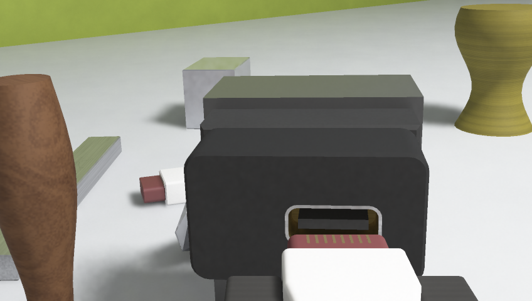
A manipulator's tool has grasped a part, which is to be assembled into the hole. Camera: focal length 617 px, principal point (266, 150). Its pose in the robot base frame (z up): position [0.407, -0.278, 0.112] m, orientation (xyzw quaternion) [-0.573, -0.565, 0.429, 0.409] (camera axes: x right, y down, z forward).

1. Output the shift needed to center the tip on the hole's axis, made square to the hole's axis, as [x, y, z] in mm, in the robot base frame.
[-0.1, -0.7, -0.5]

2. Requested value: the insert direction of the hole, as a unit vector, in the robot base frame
[-0.99, 0.10, 0.00]

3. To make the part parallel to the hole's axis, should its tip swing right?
yes

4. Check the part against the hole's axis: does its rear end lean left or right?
right

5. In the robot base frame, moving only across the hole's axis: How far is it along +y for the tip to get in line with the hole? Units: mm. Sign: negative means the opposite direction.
-1

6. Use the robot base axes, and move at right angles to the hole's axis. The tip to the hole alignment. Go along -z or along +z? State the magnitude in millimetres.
0 mm

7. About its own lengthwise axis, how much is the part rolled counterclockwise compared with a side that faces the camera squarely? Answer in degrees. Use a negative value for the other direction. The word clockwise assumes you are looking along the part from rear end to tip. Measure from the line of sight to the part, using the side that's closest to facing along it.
-14

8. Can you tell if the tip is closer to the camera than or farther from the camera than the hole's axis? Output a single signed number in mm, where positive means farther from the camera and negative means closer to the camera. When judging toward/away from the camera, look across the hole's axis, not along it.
-1
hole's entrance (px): (333, 225)
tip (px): (336, 252)
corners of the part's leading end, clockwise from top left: (287, 233), (386, 233), (383, 269), (287, 269)
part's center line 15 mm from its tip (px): (346, 293)
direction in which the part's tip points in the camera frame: [0.00, -0.29, 0.96]
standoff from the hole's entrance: 13 mm
